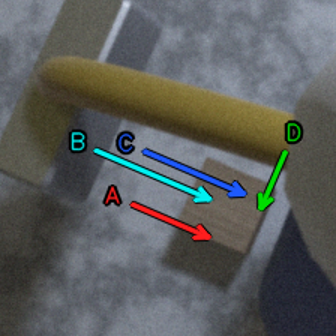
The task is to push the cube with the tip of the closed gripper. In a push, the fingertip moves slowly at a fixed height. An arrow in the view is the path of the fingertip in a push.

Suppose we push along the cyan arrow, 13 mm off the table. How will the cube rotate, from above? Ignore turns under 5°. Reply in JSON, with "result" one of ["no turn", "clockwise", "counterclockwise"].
{"result": "no turn"}
